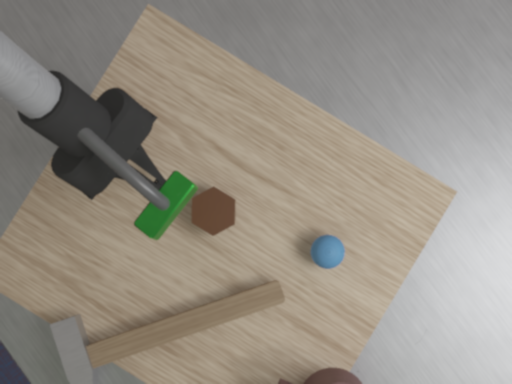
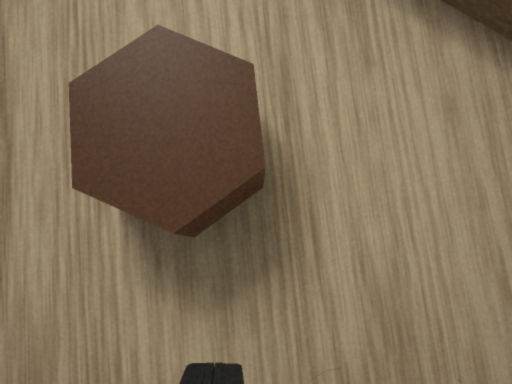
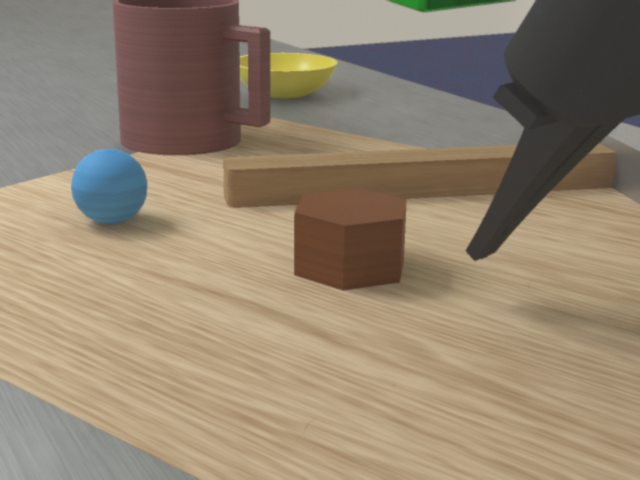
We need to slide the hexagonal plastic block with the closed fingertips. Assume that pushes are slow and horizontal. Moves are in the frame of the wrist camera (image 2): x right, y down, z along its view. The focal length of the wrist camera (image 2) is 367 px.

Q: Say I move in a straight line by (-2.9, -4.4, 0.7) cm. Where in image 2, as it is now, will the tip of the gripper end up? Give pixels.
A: (108, 193)

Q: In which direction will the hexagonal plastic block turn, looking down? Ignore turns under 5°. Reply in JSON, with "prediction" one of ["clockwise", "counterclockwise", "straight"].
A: {"prediction": "clockwise"}

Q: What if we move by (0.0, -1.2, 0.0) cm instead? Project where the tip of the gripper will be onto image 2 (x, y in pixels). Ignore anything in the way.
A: (215, 324)

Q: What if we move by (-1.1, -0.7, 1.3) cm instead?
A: (180, 324)

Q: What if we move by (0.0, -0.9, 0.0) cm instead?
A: (215, 333)

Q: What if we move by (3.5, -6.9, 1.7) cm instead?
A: (338, 110)
